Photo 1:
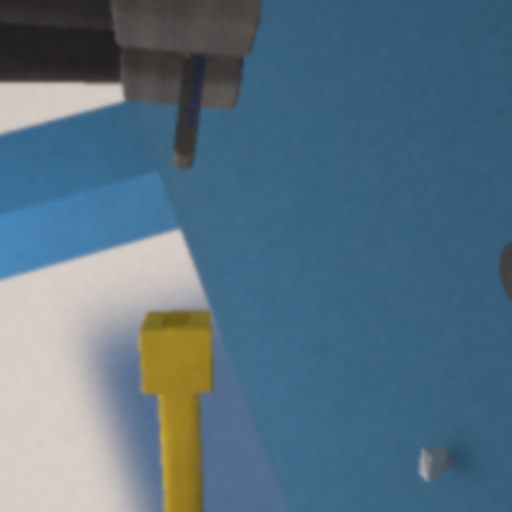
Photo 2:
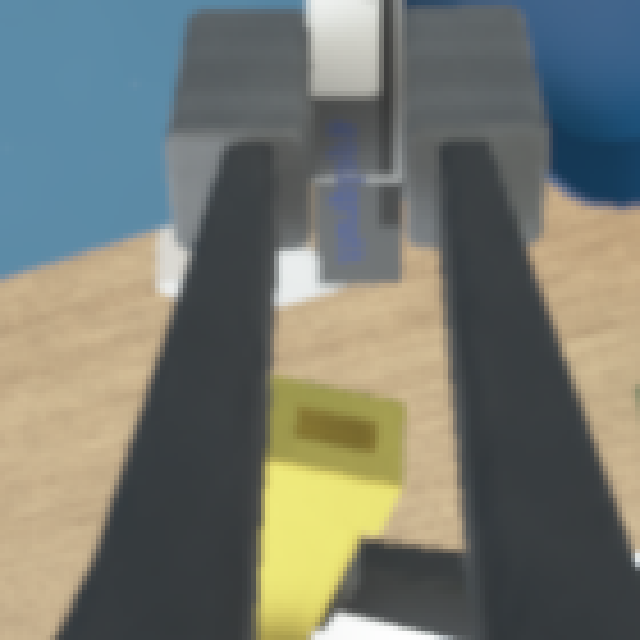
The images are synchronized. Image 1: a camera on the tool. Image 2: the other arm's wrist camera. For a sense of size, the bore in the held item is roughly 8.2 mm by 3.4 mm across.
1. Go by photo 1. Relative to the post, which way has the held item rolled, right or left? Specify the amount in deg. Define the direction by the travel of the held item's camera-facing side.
3 deg left
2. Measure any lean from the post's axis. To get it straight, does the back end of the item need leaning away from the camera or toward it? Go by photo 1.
Toward the camera
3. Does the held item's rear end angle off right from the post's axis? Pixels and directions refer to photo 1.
Yes
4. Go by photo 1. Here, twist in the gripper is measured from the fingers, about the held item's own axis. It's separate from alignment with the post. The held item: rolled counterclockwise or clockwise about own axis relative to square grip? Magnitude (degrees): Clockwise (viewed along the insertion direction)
1 deg counterclockwise
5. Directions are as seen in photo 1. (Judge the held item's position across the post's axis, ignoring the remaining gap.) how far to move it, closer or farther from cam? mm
closer, 2 mm
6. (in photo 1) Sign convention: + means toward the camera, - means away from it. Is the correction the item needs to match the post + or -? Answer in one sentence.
The correction is +.
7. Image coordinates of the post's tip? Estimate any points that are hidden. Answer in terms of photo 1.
(182, 163)
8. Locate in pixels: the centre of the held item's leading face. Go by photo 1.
(176, 319)
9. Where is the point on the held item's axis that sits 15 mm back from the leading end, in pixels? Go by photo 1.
(181, 421)
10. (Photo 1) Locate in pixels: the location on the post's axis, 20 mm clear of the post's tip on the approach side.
(164, 313)
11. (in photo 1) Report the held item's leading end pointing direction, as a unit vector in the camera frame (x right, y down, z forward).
[-0.03, -0.94, -0.33]
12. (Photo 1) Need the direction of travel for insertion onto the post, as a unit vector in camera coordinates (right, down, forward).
[0.12, -0.99, -0.06]
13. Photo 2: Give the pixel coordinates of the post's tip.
(359, 279)
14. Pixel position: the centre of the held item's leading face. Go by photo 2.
(336, 429)
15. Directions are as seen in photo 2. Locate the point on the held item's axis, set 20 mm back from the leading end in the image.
(290, 535)
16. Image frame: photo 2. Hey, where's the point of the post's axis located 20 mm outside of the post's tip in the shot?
(361, 439)
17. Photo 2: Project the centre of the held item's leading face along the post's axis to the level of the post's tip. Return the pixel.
(332, 266)
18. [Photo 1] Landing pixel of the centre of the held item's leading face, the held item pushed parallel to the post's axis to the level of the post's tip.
(194, 170)
